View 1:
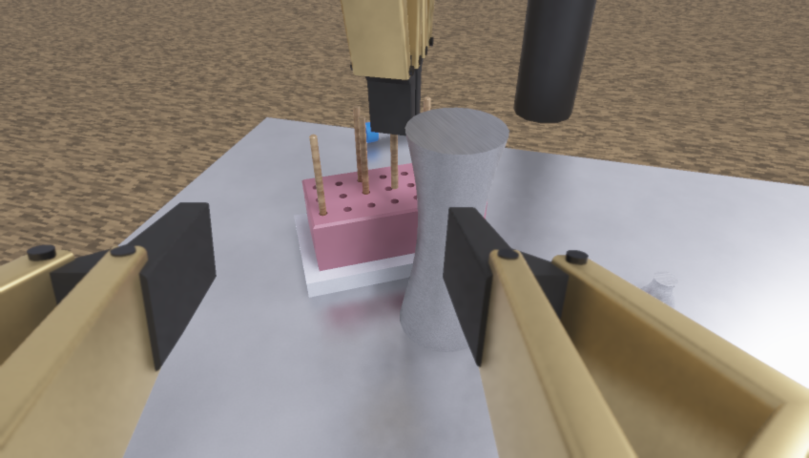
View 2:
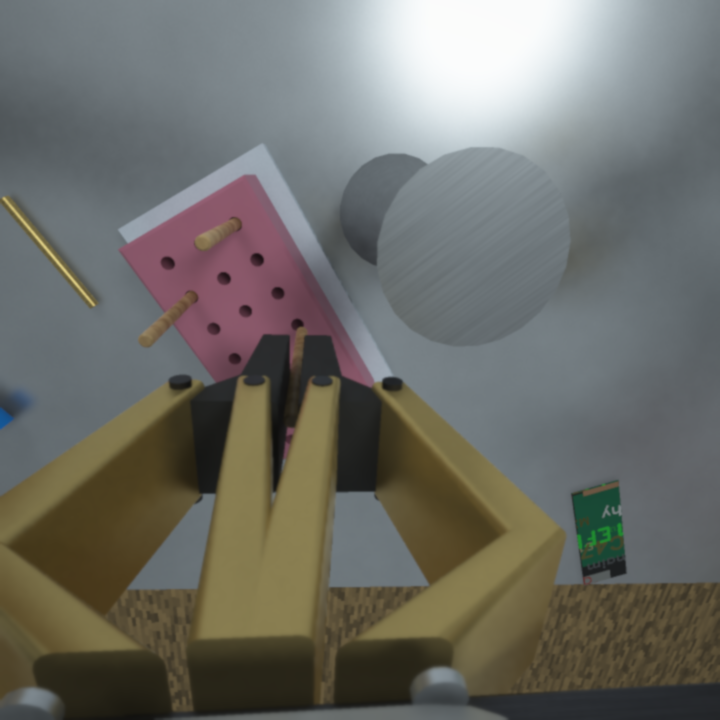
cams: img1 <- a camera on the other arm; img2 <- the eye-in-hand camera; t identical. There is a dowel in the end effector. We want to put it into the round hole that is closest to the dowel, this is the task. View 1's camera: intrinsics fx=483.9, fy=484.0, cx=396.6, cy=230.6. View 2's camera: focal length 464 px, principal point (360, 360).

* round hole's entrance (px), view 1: (394, 201)
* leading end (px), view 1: (394, 187)
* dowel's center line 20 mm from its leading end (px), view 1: (394, 159)
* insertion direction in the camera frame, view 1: [0.01, 0.78, 0.62]
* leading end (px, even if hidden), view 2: (302, 331)
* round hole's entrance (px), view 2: (297, 324)
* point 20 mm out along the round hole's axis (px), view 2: (295, 341)
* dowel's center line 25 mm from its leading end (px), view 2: (299, 355)
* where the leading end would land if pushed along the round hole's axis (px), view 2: (303, 322)
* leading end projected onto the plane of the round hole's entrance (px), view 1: (395, 203)
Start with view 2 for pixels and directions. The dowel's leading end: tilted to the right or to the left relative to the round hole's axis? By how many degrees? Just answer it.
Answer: 0 degrees
